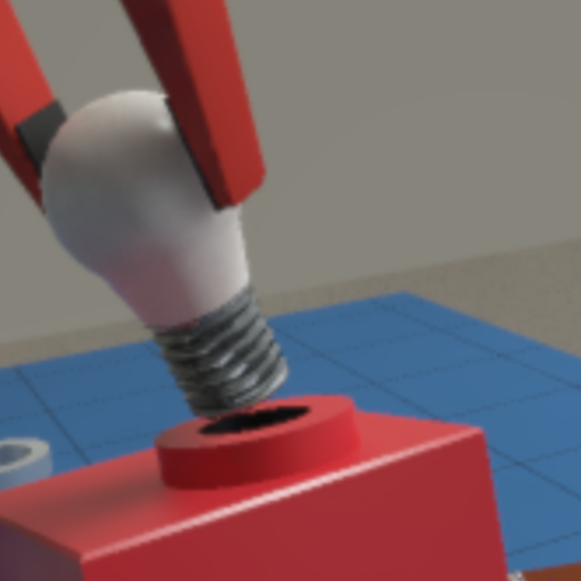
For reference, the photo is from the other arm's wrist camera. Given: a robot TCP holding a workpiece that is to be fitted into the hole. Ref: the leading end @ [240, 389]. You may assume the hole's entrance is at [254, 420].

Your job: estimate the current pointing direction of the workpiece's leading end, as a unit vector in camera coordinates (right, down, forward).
[0.30, 0.83, 0.47]
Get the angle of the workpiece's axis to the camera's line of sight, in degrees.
65.0
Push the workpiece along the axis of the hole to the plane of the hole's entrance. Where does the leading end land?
[246, 421]
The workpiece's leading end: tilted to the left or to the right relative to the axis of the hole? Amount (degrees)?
12.9° right
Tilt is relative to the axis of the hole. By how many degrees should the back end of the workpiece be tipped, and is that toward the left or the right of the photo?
12.9°, toward the right.
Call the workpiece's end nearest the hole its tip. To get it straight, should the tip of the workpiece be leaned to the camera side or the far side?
Lean it 17.1° to the camera side.
